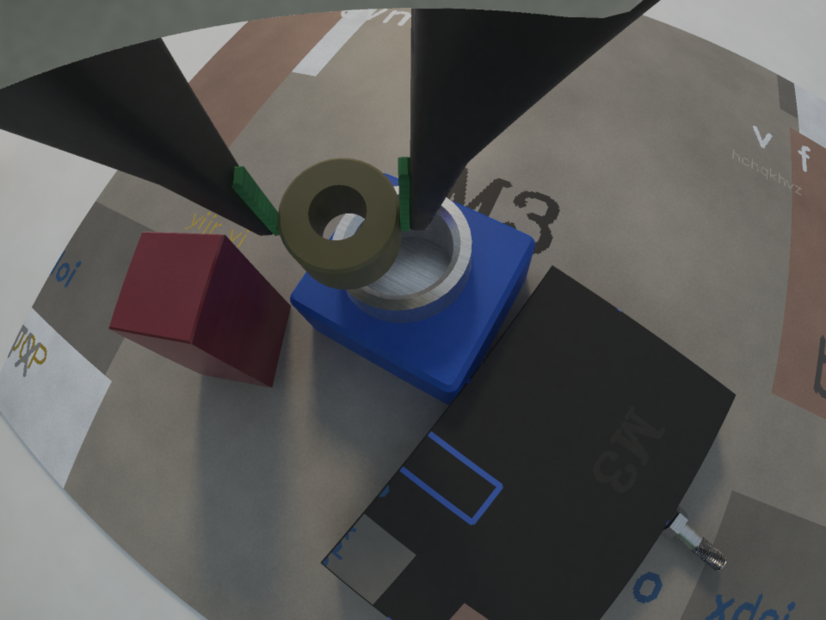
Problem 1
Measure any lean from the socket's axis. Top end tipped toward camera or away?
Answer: toward
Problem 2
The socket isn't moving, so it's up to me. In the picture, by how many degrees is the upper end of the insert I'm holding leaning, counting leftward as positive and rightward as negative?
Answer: -2°
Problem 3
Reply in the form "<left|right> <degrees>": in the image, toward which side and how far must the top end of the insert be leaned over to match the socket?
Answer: left 2
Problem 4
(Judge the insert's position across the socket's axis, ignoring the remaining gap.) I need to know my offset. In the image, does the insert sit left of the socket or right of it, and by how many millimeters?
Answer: Left of it, 12.5 mm
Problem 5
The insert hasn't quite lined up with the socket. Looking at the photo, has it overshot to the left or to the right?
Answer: It has overshot to the left.
